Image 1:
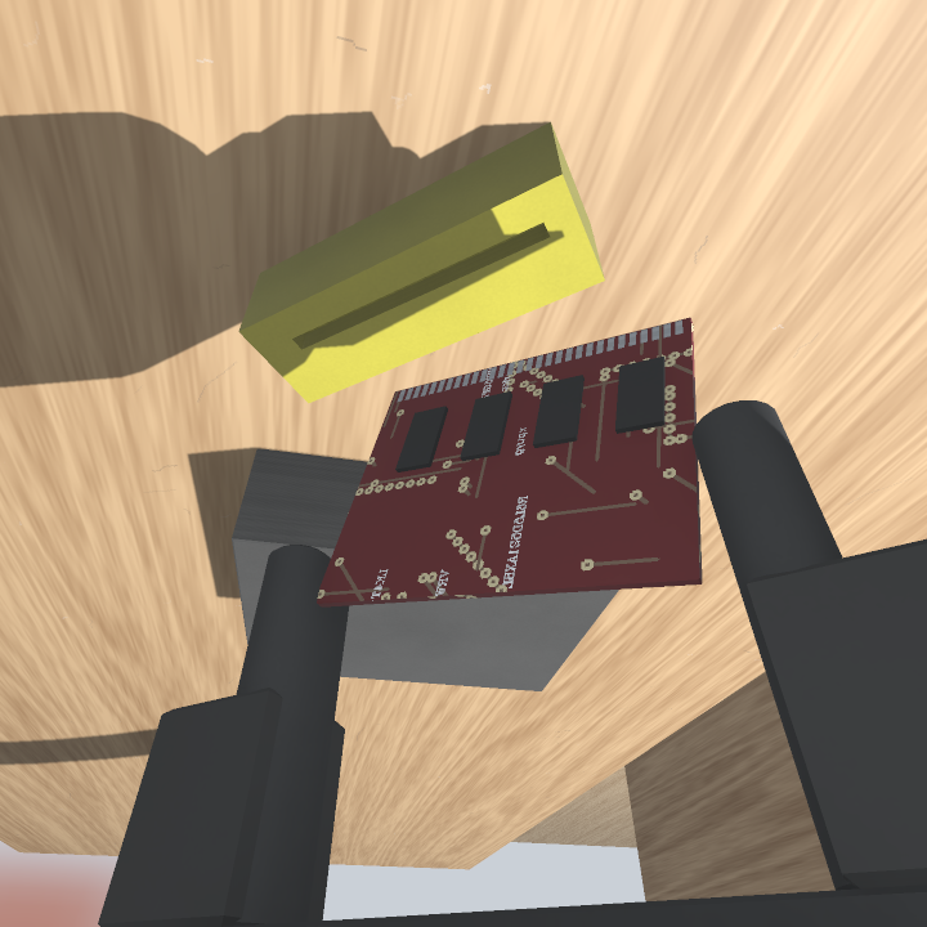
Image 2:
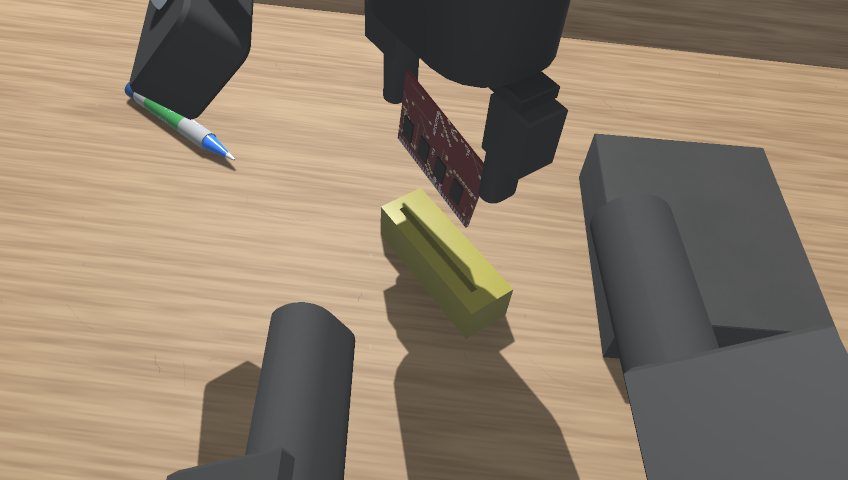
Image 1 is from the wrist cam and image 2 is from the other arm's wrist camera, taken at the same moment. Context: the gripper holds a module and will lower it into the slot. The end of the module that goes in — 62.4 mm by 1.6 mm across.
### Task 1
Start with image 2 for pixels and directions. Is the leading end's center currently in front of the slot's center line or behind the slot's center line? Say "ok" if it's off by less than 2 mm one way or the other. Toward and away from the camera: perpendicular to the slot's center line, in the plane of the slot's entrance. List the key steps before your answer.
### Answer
Image 2: leading end at (431, 181), slot at (436, 247)
Image 1: leading end at (527, 361), slot at (412, 291)
Let g be the gap along the axis, d the offset away from image 2's camera, and s the offset to the right in image 2
s ≈ -6.3 mm
In image 2 it looks 33.4 mm out along the axis: 0.62 g + 0.79 d + 0.01 s = 33.4
In image 1 it looks 23.6 mm across the axis (right is positive): 1.0 d - 0.09 s = 23.6
Solving: g = 24.6 mm, d = 23.0 mm
=> Behind
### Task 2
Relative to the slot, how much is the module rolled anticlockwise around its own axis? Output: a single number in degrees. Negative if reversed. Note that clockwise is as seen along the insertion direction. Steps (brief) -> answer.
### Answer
Across its leading end, its midline runs from (399, 139) to (465, 225)
Matched to the slot, that would run from (399, 139) to (465, 225)
So it's rolled about 0°
=> 0
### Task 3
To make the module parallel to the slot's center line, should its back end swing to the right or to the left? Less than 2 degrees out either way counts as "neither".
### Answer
Left
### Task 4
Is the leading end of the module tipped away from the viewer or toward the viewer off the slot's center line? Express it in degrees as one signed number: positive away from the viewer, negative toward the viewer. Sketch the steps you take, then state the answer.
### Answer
If it were straight, the module would be seen about 44° from end-on
It's seen about 33° from end-on
Its back end leans 44 - 33 = 11° toward the viewer, so its leading end points away from the viewer
=> 11
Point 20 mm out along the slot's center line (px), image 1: (406, 349)
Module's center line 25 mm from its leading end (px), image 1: (507, 457)
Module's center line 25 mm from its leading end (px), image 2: (438, 153)
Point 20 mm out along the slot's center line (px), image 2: (439, 222)
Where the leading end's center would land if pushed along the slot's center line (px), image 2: (428, 212)
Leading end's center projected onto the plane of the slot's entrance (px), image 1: (519, 288)
